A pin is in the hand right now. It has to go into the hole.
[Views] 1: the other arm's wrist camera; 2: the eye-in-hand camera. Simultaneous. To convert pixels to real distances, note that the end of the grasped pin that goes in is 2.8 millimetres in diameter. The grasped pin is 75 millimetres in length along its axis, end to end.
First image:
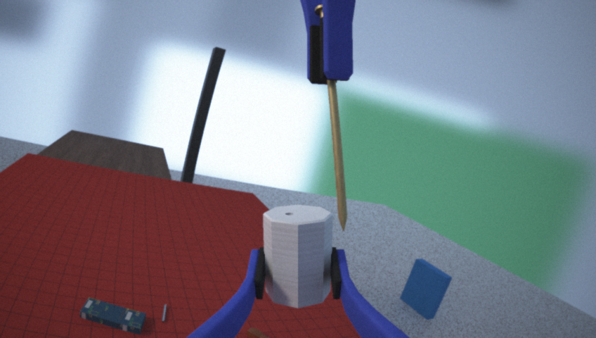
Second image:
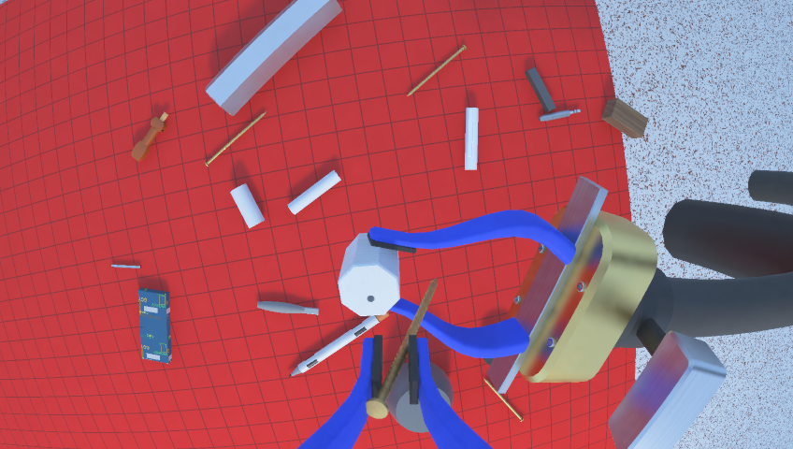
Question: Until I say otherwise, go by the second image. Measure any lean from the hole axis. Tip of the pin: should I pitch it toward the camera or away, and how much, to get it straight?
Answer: Toward, 2°

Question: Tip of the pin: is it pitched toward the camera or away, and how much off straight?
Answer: Away, 2°

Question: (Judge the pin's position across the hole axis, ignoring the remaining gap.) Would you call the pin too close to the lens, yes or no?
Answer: Yes

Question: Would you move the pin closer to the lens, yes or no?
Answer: No

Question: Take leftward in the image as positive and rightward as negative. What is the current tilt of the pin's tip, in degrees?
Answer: -16°

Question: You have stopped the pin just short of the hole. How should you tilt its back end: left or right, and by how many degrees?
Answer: Right, 16°
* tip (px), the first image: [343, 231]
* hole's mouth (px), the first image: [289, 213]
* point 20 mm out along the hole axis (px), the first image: [289, 158]
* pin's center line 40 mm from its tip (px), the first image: [333, 101]
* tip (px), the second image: [436, 278]
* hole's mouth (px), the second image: [370, 298]
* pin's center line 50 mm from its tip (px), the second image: [402, 352]
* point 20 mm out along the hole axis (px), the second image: [368, 326]
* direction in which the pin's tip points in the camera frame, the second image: [0.27, -0.33, 0.90]
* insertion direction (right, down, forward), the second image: [0.00, -0.36, 0.93]
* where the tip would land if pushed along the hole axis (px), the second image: [436, 277]
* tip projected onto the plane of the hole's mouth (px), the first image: [343, 233]
